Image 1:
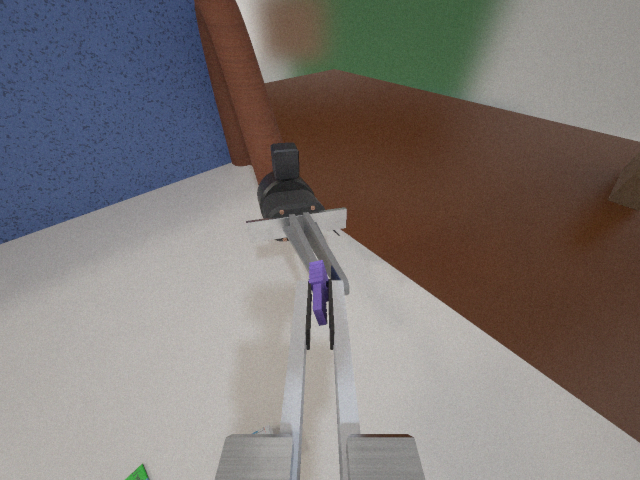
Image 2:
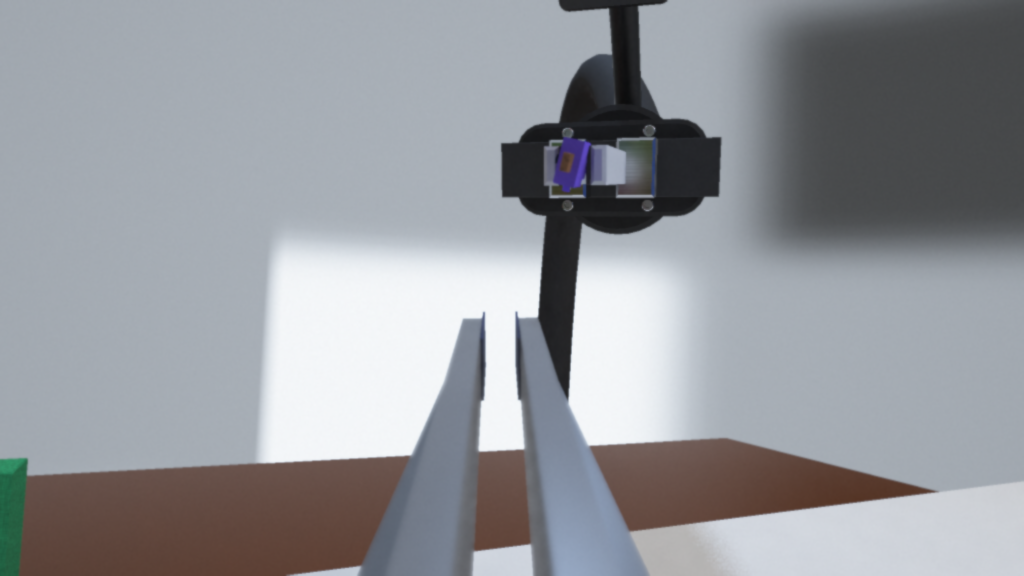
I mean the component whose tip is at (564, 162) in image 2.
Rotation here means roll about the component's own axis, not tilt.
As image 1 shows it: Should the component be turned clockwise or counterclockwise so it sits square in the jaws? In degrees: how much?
14° clockwise
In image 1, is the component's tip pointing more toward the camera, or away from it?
away
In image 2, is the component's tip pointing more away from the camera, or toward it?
toward
